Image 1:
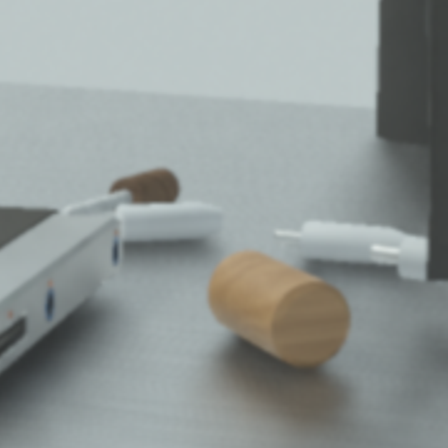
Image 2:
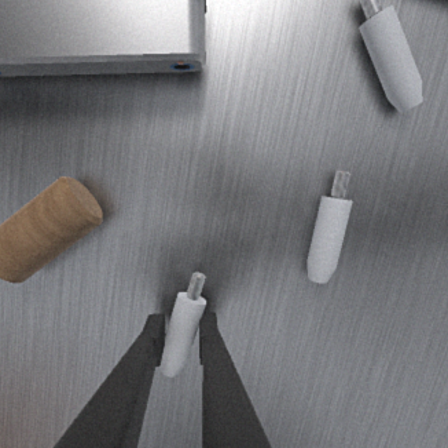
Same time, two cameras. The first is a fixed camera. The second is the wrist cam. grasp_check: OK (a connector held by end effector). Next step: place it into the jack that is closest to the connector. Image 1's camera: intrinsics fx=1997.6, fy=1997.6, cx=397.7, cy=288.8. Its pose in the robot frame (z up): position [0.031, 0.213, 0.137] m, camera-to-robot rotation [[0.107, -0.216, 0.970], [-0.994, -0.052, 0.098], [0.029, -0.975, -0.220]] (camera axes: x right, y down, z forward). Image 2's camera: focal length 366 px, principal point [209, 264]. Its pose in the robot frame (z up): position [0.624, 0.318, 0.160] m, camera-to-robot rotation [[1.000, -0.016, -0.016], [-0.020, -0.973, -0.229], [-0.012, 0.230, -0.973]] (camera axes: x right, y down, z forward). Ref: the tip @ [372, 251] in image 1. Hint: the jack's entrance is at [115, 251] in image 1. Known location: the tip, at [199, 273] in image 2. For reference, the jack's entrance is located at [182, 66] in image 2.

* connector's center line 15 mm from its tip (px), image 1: [418, 258]
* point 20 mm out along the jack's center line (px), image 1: [180, 254]
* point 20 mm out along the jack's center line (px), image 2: [184, 124]
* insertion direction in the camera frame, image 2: [-0.02, -0.97, -0.23]
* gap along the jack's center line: 78 mm
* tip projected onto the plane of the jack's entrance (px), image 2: [194, 64]
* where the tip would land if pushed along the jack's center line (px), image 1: [119, 239]
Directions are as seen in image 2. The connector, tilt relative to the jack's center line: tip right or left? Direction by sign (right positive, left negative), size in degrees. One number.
+18
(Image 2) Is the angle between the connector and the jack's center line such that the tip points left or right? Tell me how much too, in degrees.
right, 18°
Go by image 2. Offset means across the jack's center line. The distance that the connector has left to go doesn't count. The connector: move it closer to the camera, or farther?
Farther
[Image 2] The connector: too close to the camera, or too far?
Too close
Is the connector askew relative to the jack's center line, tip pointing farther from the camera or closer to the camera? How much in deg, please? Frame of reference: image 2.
closer, 2°
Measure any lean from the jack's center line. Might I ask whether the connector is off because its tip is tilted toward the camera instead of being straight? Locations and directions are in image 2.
Yes
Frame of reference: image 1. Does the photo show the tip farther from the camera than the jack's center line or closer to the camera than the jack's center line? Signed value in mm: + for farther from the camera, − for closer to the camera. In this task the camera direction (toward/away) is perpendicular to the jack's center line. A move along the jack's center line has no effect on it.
+4
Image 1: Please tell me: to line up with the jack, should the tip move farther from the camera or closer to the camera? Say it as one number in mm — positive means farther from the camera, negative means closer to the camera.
-4
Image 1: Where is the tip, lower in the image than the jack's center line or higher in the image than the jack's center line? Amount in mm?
higher, 4 mm
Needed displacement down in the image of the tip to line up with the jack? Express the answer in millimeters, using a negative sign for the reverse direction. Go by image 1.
+4
